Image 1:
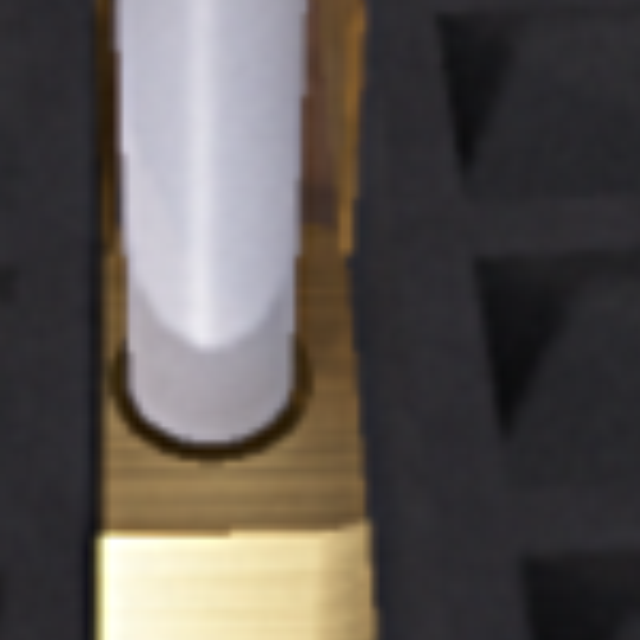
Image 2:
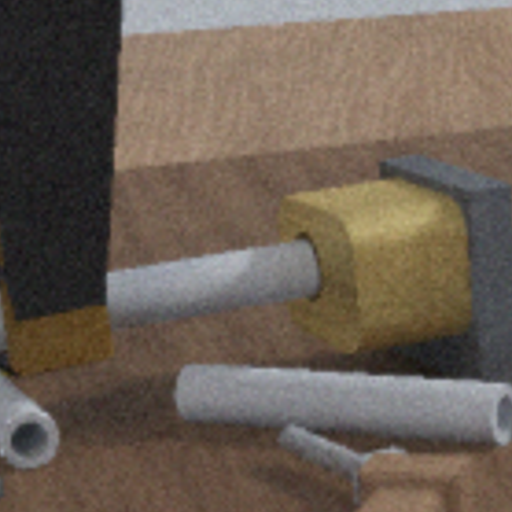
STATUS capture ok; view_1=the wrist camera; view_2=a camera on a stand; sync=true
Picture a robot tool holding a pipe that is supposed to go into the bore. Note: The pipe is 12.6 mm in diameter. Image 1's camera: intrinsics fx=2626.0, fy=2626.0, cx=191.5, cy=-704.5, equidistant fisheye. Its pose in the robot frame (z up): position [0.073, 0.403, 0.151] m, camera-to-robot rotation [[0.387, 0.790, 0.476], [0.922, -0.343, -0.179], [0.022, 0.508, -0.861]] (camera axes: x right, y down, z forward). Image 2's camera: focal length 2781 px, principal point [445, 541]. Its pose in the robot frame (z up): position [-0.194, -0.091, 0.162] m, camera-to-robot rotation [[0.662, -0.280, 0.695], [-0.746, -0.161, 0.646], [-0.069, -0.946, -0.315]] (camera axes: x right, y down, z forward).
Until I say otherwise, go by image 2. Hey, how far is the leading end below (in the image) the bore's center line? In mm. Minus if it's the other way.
0.2
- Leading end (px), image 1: [210, 377]
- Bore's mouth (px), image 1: [211, 380]
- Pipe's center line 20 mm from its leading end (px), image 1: [211, 220]
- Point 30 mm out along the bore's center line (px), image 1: [212, 134]
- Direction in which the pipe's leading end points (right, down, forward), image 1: [0.00, 0.86, 0.51]
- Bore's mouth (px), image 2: [307, 267]
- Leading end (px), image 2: [307, 268]
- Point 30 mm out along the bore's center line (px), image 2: [181, 288]
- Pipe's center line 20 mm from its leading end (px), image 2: [223, 282]
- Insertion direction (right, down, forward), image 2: [0.90, -0.20, 0.39]
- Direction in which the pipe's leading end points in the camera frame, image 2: [0.90, -0.20, 0.39]
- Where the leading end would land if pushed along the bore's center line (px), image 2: [307, 268]
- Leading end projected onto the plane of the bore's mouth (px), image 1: [210, 378]
